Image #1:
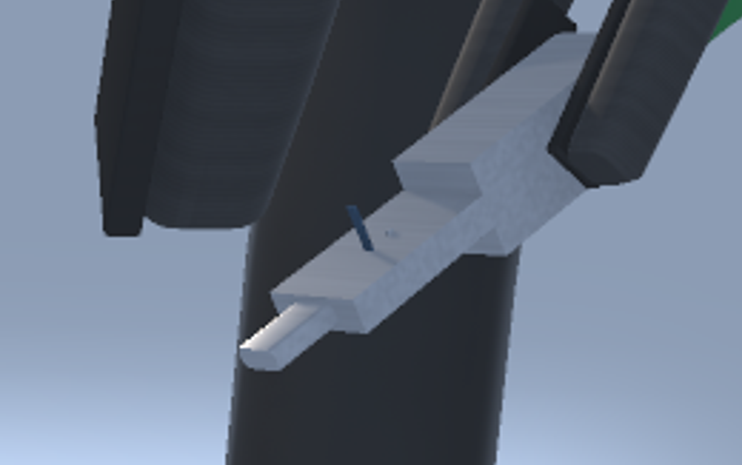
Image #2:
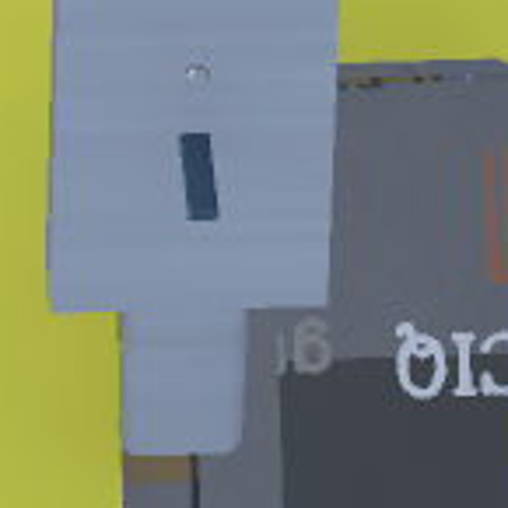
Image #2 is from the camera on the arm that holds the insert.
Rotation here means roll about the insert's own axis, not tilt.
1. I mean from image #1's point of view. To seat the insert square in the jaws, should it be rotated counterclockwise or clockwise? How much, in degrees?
Counterclockwise, 4°

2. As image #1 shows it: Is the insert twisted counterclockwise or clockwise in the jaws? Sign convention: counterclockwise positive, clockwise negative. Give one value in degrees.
-4

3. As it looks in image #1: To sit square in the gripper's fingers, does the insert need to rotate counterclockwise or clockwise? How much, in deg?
Counterclockwise, 4°
